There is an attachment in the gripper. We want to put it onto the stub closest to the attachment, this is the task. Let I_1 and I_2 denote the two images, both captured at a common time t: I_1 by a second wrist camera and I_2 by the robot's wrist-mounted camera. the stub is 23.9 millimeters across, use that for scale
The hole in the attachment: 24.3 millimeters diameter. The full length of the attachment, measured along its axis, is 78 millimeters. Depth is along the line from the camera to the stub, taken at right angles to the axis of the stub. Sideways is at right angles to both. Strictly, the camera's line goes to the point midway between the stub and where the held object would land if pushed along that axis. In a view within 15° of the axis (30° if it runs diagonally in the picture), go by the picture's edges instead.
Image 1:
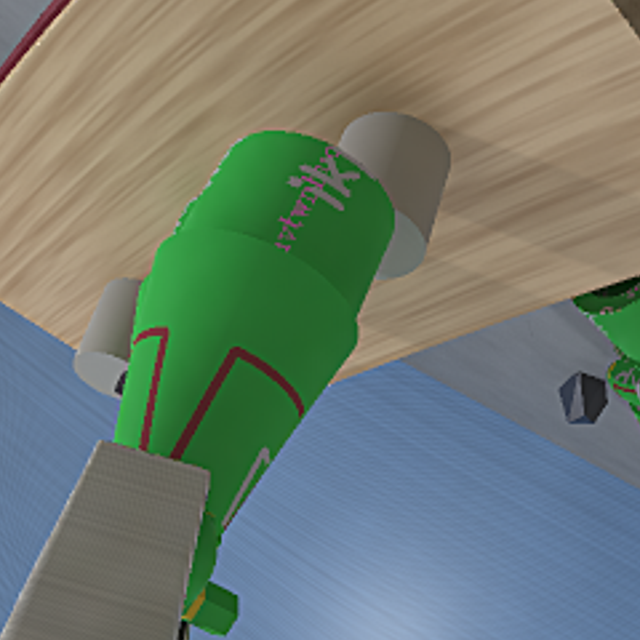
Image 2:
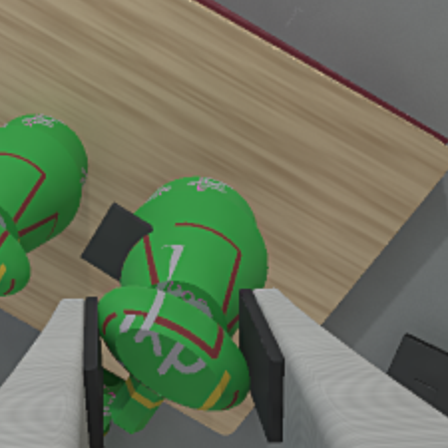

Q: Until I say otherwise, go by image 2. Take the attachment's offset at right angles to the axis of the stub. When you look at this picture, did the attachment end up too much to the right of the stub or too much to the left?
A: right
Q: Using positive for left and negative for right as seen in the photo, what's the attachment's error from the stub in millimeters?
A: -8.1 mm
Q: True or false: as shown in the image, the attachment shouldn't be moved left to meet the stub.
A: False
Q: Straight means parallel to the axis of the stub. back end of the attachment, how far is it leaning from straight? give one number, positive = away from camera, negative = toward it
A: -5°
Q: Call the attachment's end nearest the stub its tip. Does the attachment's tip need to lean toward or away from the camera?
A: It needs to lean toward the camera.
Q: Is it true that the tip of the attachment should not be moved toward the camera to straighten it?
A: No
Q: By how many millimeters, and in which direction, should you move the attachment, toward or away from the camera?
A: 13.7 mm away from the camera
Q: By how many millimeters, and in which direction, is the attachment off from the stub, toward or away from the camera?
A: 13.7 mm toward the camera
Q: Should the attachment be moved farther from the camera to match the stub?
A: Yes
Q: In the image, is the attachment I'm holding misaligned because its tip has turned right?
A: Yes
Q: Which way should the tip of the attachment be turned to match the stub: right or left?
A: Left
